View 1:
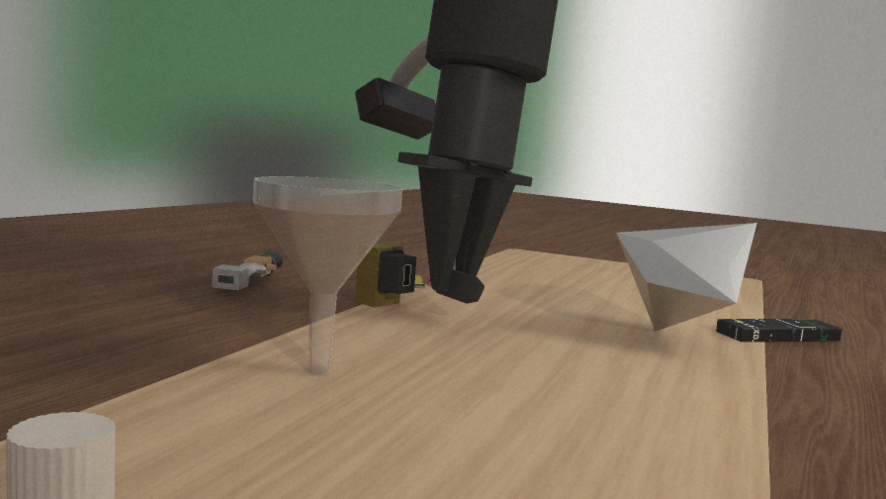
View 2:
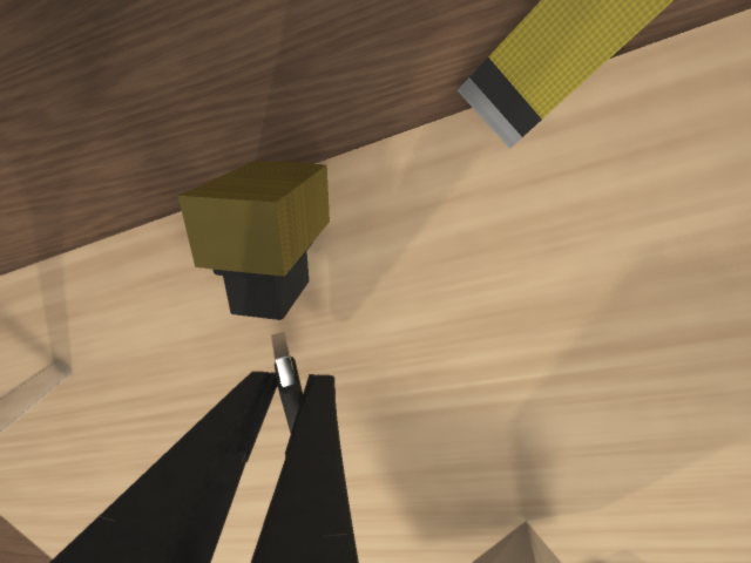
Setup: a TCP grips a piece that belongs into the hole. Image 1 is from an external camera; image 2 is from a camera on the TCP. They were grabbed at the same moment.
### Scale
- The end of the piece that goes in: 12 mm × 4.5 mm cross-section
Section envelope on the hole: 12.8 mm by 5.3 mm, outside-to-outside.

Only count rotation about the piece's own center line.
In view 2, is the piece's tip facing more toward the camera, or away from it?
Toward
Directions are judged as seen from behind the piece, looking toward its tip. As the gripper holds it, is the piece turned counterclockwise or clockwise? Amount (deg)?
Clockwise, 22°
